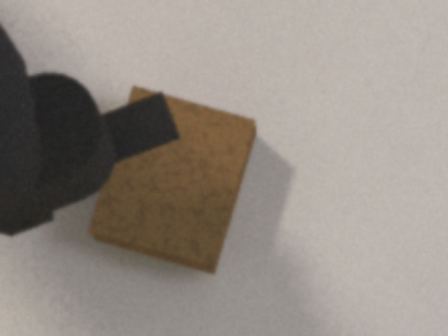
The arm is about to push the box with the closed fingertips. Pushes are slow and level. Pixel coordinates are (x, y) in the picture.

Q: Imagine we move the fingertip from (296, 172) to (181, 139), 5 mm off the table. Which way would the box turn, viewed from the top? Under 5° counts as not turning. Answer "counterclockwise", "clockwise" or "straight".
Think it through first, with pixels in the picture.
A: In the picture, it goes mostly left.
The center of mass is at (174, 181). Projected to the push's height, it's at (175, 185).
The push's line passes above the center of mass.
Pushing left, above the center of mass, turns it counterclockwise.
Answer: counterclockwise
